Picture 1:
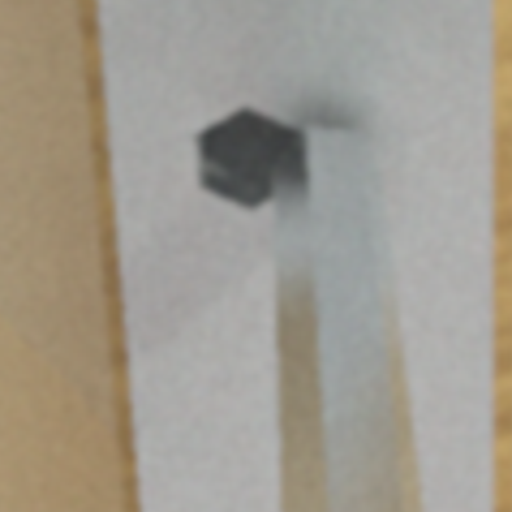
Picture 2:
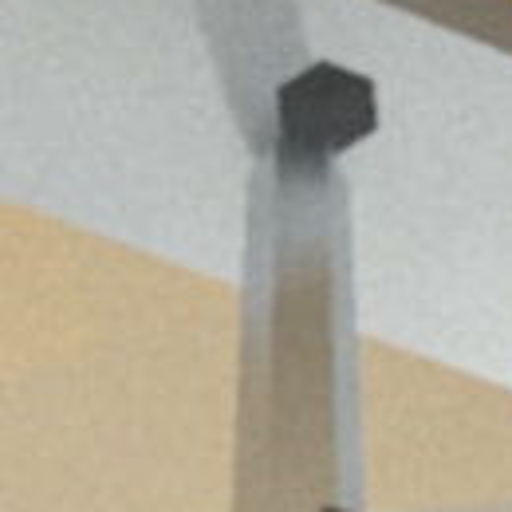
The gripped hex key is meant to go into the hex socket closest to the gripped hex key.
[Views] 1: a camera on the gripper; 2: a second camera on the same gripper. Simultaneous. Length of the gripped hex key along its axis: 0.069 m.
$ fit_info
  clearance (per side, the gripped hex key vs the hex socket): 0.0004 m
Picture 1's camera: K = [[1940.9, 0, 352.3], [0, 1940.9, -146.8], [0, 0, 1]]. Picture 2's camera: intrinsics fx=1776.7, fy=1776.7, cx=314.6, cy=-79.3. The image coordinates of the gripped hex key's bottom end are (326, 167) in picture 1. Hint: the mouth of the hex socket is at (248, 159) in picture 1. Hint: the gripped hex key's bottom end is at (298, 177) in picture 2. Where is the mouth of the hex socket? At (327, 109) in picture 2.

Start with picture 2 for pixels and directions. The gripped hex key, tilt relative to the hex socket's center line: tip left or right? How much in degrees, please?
right, 1 deg

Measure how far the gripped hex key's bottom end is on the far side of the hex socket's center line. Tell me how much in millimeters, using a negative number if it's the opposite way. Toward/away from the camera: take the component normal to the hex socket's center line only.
5

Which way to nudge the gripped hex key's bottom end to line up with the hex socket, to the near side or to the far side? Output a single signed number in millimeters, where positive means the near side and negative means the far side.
5

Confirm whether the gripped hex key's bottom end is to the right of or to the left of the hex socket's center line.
left

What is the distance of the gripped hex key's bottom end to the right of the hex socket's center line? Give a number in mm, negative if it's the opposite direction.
-3

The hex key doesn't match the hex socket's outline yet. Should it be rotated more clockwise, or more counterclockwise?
It should be rotated more clockwise.

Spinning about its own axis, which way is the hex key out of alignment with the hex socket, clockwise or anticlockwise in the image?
It's out anticlockwise.

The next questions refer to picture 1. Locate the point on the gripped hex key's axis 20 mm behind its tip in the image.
(339, 334)

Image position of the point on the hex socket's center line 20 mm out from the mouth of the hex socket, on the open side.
(239, 324)

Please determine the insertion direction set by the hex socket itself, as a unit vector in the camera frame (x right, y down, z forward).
[-0.02, -0.39, 0.92]

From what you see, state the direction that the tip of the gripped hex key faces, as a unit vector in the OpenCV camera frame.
[-0.05, -0.39, 0.92]

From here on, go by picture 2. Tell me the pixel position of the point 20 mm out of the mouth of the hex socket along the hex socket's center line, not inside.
(336, 250)

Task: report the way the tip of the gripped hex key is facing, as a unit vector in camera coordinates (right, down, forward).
[-0.01, -0.42, 0.91]

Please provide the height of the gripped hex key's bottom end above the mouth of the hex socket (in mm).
2 mm

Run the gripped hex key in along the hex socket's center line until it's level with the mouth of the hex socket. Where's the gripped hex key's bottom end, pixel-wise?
(298, 167)

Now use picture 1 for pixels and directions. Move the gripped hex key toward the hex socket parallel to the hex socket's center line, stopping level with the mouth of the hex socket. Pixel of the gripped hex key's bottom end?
(326, 156)
